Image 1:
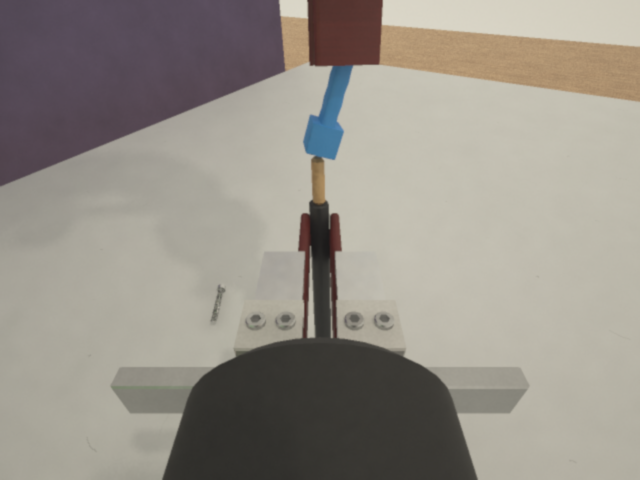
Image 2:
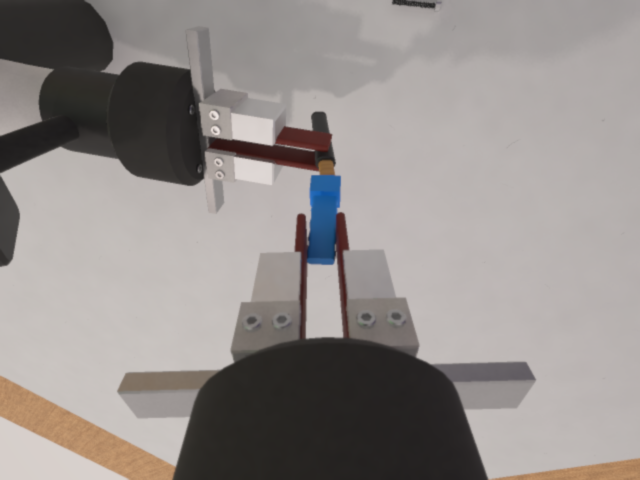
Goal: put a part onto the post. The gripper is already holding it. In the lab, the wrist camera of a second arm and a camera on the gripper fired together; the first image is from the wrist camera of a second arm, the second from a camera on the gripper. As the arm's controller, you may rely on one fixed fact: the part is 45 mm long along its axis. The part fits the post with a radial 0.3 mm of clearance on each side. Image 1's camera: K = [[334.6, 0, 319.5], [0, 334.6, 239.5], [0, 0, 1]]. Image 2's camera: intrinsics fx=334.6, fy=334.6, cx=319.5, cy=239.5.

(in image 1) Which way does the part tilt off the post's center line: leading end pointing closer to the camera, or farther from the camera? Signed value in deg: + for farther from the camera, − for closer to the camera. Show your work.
If it were straight, the part would be seen about 79° from end-on
It's seen about 75° from end-on
Its tail end leans 79 - 75 = 4° closer to the camera, so its leading end points farther from the camera
Answer: 4

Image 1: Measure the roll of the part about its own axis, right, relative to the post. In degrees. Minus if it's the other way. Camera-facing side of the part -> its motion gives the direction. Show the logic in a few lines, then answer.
Across its leading end, its midline runs from [303, 147] to [332, 154]
Matched to the post, that would run from [303, 147] to [332, 154]
So it's rolled about 0°
Answer: 0

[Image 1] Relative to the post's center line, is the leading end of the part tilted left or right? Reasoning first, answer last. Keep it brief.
Leading end at [318, 151]
20 mm back along its center line: [333, 96]
If it were straight, that would be at [316, 93]
The difference has a component of 17.0 px right
At about 2.84 px/mm, that's 17.0 / 2.84 = 6.0 mm
Its tail end leans asin(6.0 / 20) = 17° that way, so its leading end points left
Answer: Left

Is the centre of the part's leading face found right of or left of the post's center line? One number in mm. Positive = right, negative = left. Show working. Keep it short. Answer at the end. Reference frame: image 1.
Leading end at [318, 151], post at [317, 157]
Gap along the axis ≈ 2.7 mm
Pushed straight on, it lands at [318, 158]
Its miss has a component of 1.1 px right
Scale that way ≈ 2.59 px/mm
Offset = 1.1 / 2.59 = 0.4 mm
Answer: 0.4

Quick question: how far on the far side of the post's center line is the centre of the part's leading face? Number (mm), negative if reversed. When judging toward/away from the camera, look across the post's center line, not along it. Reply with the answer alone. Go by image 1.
-1.2

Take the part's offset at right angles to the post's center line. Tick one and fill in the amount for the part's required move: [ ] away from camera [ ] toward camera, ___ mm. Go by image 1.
Away from camera, 1.2 mm
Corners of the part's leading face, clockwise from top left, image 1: [302, 141], [329, 148], [335, 160], [305, 153]
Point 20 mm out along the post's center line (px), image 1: [315, 101]
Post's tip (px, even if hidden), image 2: [328, 179]
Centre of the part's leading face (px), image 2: [326, 183]
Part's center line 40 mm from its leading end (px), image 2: [321, 251]
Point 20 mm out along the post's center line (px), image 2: [331, 200]
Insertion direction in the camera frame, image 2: [-0.05, -0.61, 0.79]
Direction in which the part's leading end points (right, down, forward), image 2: [0.06, -0.82, 0.57]
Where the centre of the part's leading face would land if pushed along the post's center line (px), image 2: [325, 180]
